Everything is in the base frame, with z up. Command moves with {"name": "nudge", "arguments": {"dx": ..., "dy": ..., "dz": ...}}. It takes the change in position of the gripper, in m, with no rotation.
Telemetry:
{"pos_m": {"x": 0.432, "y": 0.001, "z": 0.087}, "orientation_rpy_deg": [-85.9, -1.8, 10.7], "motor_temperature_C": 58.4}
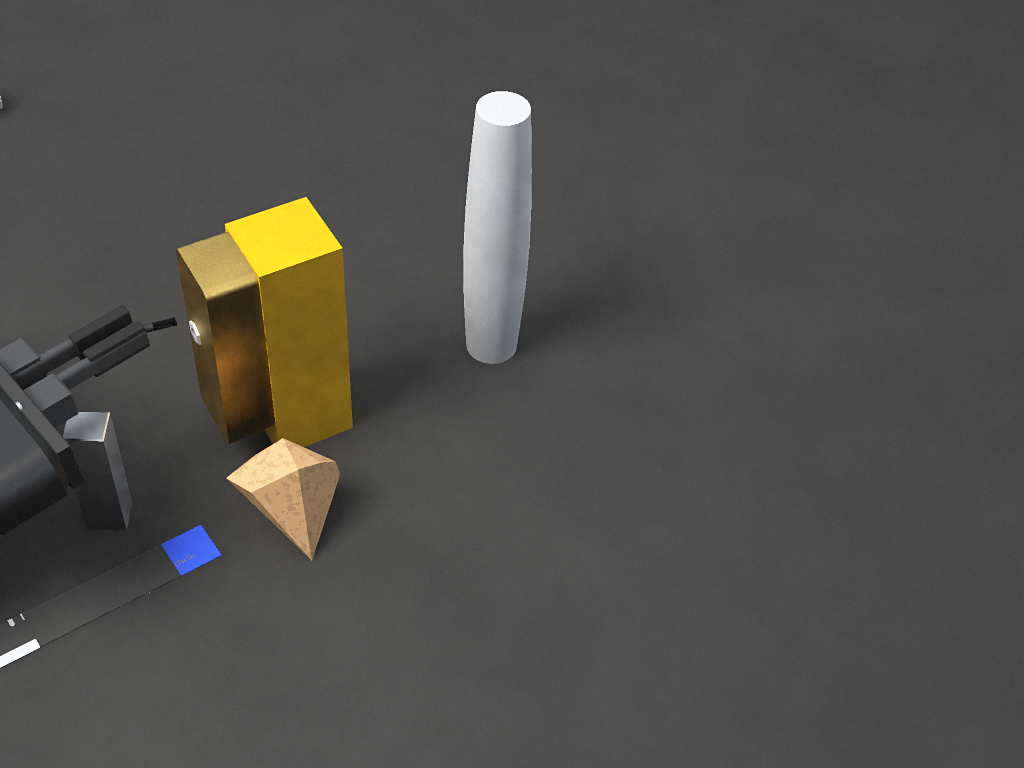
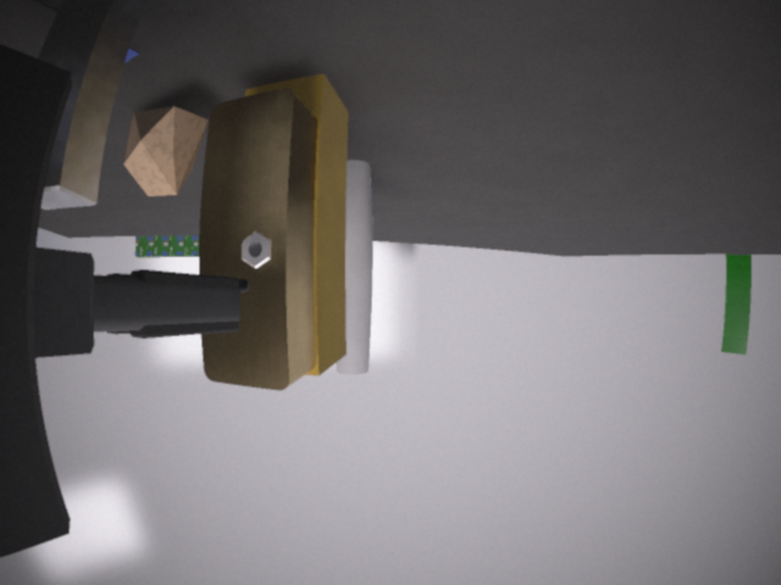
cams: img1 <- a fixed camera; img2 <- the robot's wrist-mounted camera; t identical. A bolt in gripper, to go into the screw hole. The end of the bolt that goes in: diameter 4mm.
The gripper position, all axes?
{"x": 0.432, "y": 0.001, "z": 0.087}

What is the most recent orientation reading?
[-85.9, -1.8, 10.7]
